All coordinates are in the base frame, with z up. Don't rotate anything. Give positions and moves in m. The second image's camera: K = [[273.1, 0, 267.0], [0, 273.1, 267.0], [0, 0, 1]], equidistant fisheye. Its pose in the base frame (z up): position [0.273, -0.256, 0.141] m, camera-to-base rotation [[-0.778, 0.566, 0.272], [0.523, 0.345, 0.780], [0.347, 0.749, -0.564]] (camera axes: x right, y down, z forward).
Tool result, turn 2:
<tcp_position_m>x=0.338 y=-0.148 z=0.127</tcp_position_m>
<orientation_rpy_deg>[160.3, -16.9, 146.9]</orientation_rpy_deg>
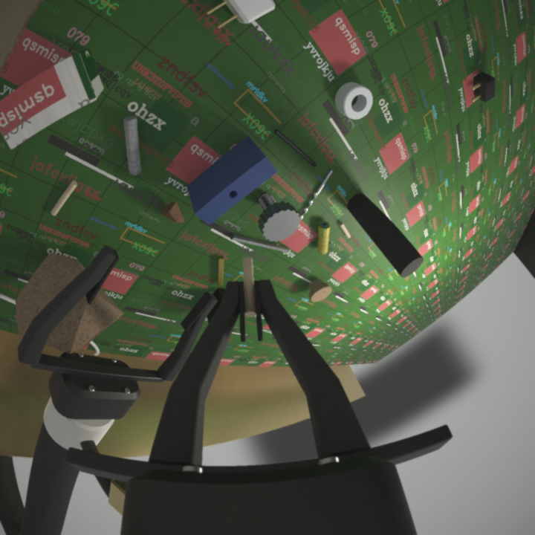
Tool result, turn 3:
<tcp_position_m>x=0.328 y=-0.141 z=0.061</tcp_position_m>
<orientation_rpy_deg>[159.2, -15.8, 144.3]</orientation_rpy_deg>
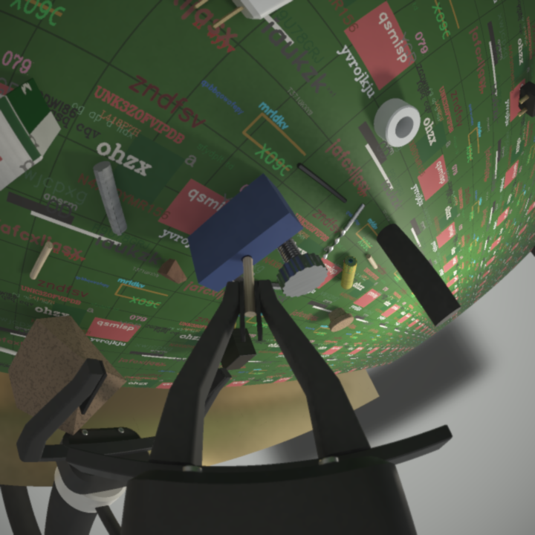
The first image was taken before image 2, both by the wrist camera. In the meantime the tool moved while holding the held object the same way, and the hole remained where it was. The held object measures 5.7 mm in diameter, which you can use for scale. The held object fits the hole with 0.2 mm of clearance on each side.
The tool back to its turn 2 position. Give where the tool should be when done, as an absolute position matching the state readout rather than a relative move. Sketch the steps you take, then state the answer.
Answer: Now at x=0.328 y=-0.141 z=0.061
Move by x=0.010 y=-0.007 z=0.066
x: 0.328 + 0.010 = 0.338
y: -0.141 - 0.007 = -0.148
z: 0.061 + 0.066 = 0.127
Answer: x=0.338 y=-0.148 z=0.127
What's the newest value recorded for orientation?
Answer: [159.2, -15.8, 144.3]
